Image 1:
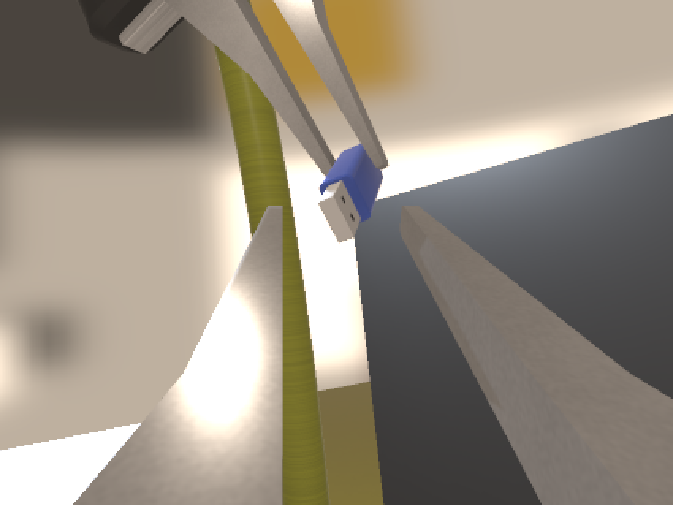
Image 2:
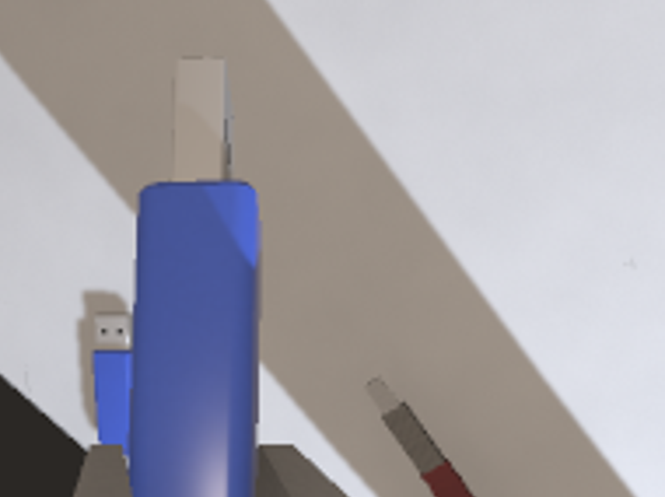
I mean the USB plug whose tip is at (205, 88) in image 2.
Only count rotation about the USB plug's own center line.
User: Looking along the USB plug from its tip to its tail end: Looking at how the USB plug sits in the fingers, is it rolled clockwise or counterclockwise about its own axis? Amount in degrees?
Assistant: Clockwise, 12.1 deg

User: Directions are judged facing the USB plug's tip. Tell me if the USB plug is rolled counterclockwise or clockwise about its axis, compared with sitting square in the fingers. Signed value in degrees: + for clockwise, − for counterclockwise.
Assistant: +12.1
